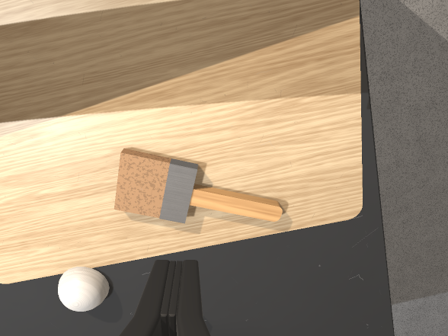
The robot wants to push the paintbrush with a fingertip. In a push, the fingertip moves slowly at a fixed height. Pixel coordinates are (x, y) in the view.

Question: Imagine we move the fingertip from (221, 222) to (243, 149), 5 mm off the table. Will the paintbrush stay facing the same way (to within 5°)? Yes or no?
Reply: No
